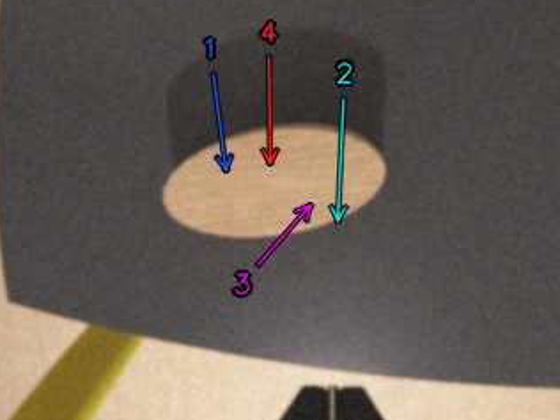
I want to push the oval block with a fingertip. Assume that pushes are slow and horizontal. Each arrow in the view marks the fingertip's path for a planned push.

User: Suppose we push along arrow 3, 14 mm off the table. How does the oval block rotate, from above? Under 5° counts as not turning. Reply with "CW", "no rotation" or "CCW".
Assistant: CCW
